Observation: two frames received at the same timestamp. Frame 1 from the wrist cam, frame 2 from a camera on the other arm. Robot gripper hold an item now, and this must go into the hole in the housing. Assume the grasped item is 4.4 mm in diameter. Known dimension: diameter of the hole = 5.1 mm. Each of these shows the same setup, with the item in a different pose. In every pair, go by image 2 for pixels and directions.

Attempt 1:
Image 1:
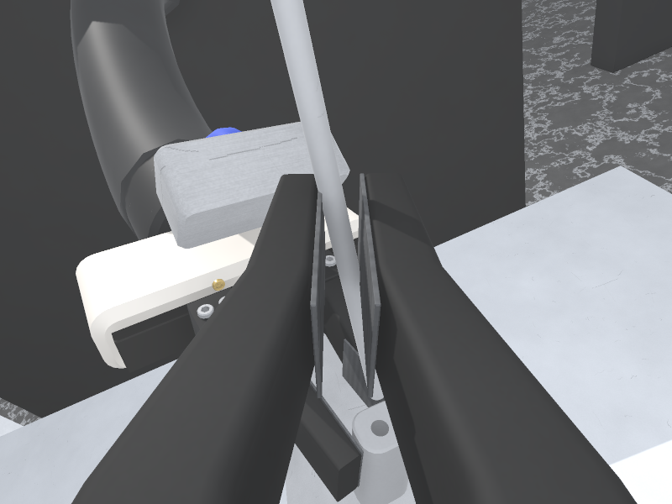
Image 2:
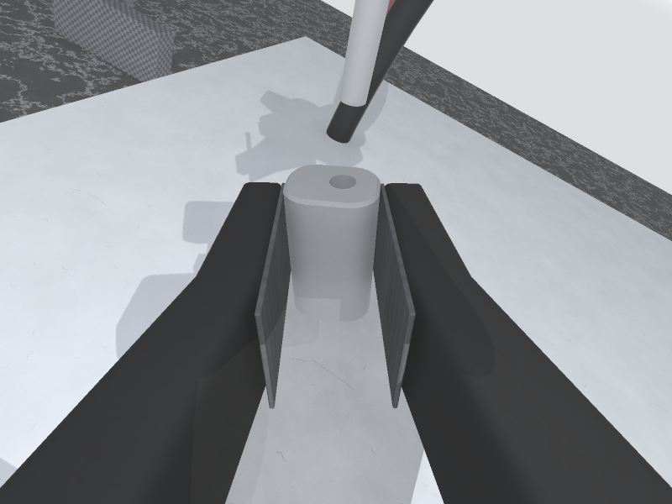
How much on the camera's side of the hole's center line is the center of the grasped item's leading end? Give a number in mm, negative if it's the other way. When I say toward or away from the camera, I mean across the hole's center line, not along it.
+1
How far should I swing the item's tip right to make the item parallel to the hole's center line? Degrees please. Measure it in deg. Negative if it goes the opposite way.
+9
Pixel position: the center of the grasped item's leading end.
(352, 99)
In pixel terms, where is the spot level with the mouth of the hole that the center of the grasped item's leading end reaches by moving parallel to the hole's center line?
(349, 183)
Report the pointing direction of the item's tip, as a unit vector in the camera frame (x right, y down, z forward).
[-0.16, 0.66, 0.73]

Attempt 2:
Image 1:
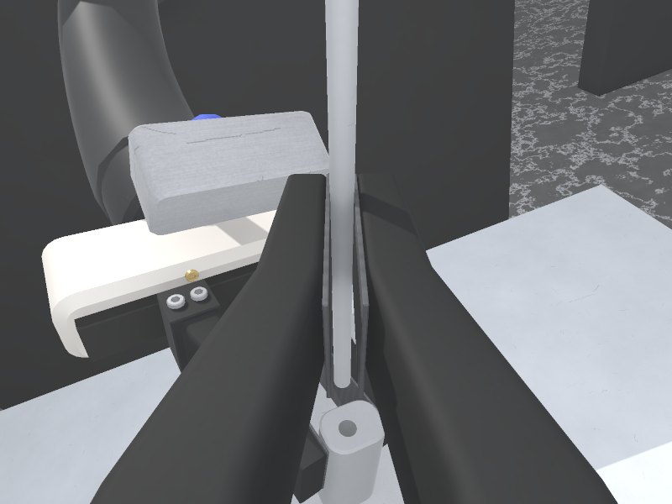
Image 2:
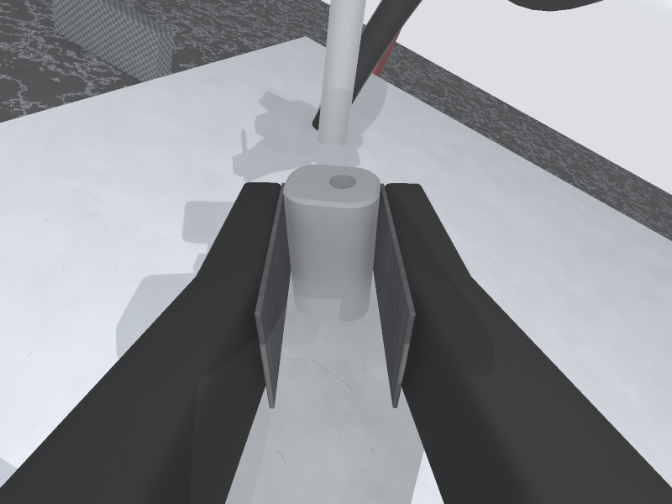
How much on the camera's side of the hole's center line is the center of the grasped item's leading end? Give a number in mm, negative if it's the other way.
+7
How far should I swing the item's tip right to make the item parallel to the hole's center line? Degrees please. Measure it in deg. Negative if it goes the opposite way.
+7
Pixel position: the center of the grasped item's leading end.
(331, 140)
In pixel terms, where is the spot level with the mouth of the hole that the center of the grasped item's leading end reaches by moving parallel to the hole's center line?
(332, 201)
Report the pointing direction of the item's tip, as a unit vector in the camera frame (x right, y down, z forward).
[-0.12, 0.78, 0.62]

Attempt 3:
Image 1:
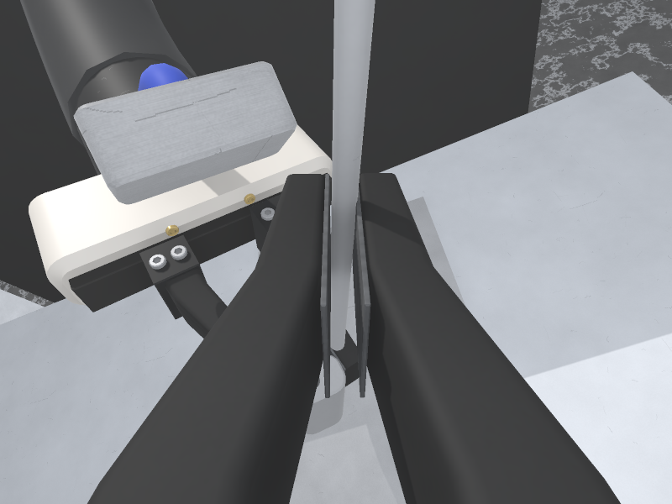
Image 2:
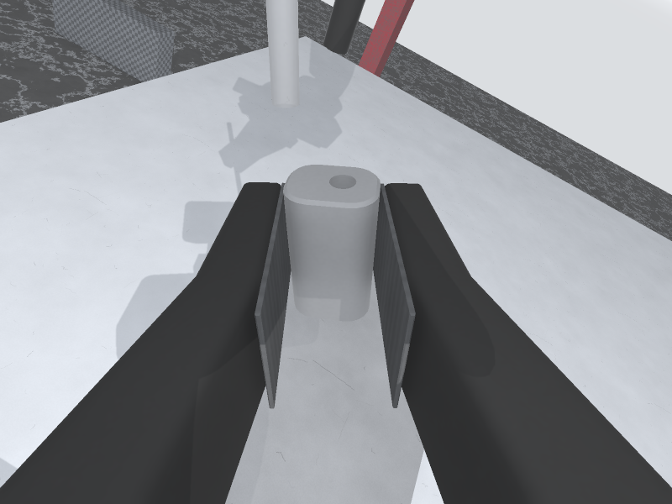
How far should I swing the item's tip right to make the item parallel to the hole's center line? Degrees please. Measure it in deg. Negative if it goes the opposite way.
+2
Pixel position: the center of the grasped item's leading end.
(285, 103)
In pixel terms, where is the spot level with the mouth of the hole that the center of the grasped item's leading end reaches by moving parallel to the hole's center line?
(292, 182)
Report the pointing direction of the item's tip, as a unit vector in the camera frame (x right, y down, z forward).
[-0.04, 0.79, 0.61]

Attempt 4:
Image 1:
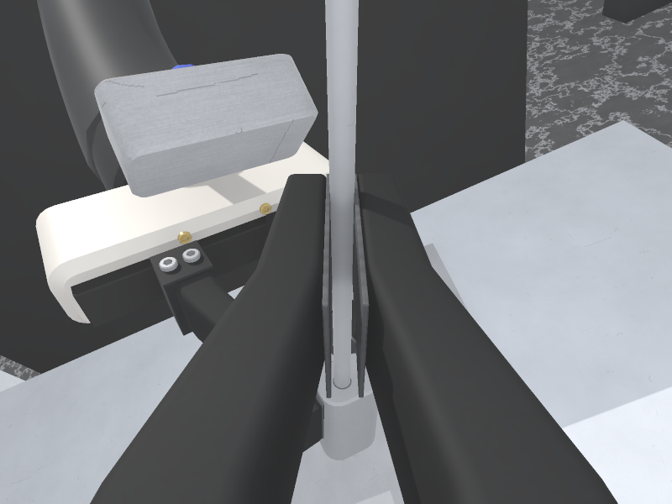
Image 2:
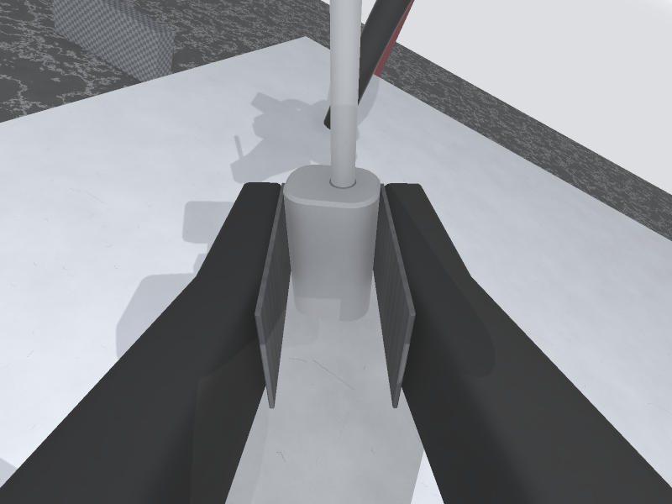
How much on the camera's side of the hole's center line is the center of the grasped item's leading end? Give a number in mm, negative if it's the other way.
0
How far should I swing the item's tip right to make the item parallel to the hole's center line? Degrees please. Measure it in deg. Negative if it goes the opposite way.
0
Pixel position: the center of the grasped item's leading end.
(342, 180)
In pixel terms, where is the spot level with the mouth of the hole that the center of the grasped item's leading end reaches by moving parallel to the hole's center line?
(342, 181)
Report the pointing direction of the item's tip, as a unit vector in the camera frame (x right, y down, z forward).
[0.00, 0.75, 0.66]

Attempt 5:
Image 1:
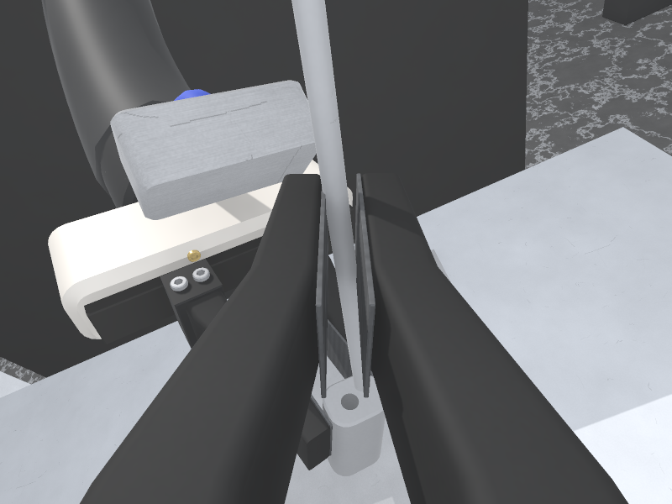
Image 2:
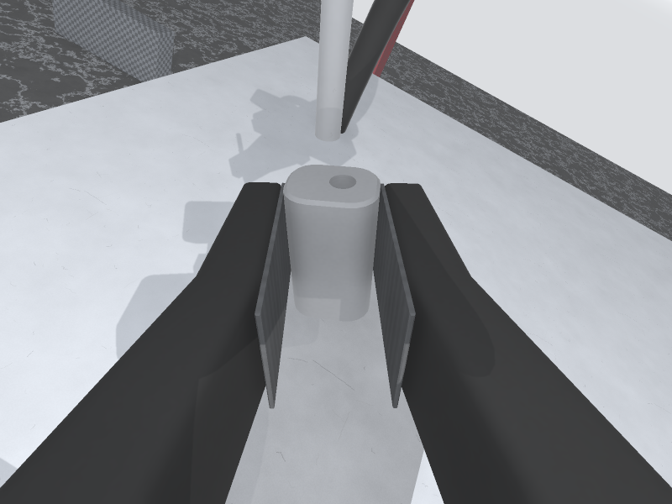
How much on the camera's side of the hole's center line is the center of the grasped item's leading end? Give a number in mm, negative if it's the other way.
-2
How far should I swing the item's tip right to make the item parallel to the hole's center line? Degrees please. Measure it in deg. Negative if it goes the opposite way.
+4
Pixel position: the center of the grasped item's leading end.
(327, 134)
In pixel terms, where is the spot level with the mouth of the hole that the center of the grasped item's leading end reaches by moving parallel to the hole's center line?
(328, 176)
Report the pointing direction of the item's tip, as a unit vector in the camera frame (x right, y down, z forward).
[-0.08, 0.69, 0.72]
